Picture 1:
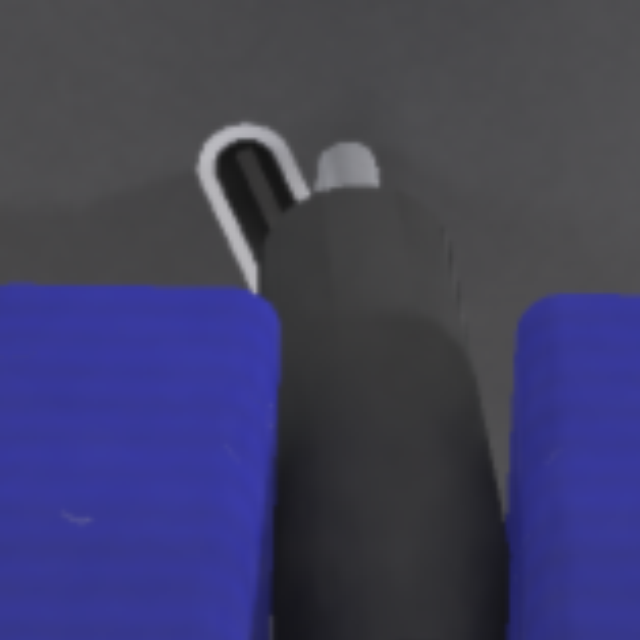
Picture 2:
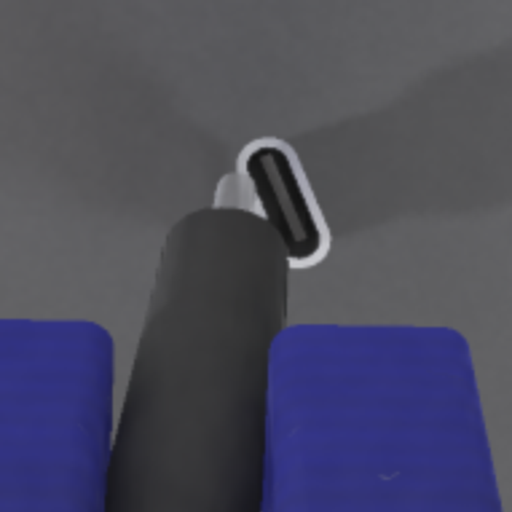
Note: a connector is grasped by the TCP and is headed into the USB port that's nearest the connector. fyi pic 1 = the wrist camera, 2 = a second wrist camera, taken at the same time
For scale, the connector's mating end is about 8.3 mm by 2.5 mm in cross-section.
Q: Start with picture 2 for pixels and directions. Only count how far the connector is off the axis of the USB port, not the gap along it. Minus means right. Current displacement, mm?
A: 3.2 mm
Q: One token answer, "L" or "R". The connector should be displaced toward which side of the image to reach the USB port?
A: R
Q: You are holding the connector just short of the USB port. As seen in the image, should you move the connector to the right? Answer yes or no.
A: Yes
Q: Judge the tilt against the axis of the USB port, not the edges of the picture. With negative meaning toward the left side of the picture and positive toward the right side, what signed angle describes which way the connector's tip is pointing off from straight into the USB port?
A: +5°
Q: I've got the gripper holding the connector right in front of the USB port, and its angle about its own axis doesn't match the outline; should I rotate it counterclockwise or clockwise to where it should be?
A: Rotate it 24° counterclockwise.
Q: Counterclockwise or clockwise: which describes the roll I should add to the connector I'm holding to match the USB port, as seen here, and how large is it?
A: Counterclockwise, 24°.
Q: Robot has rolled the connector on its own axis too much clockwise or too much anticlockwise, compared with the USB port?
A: clockwise
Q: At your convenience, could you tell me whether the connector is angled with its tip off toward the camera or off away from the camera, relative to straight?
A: Toward
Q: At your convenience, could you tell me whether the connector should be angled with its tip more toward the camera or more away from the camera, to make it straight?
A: Away
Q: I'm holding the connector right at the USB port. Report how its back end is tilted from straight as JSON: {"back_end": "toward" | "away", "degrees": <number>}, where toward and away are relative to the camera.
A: {"back_end": "away", "degrees": 2}
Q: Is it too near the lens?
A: No
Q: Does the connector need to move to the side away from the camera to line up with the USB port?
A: No
